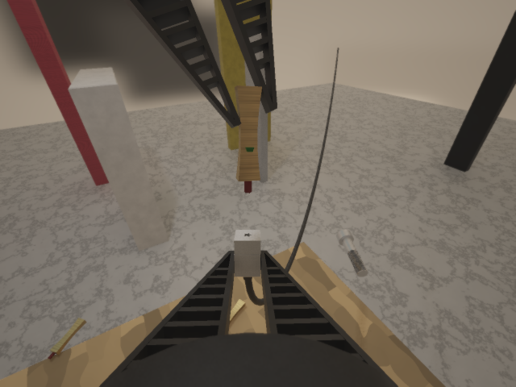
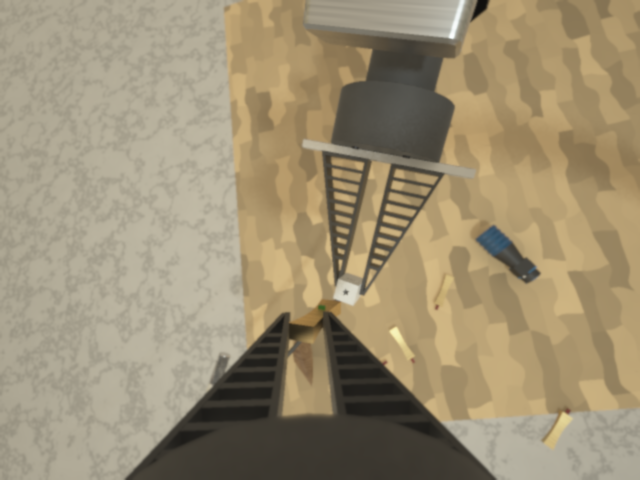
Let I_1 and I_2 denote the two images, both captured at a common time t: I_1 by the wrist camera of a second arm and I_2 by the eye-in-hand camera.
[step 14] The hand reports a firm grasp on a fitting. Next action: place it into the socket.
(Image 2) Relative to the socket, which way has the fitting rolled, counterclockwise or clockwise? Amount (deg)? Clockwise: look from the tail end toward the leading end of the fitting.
Hard to tell from this view: probably between 19° clockwise and 20° counterclockwise. A closer look or another angle would help.
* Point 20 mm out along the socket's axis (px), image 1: (247, 203)
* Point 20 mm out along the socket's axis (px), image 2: (337, 300)
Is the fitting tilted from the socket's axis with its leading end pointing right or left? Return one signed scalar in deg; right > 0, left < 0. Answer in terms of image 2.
-1
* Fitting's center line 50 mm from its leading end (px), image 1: (248, 99)
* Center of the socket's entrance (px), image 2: (345, 292)
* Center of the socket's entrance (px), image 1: (247, 234)
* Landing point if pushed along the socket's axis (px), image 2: (345, 292)
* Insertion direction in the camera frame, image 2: [0.34, -0.10, 0.94]
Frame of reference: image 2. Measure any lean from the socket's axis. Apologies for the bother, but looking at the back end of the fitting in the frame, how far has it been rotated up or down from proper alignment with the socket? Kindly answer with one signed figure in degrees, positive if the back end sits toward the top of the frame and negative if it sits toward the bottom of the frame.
+3°
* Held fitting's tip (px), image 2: (334, 303)
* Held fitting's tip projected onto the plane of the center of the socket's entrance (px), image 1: (248, 234)
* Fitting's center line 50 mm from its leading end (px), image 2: (305, 329)
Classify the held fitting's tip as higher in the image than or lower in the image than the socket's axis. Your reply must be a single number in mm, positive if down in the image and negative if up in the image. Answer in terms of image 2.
0.0
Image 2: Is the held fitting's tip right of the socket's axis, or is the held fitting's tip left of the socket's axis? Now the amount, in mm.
Left, 0.2 mm
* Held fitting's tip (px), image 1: (247, 192)
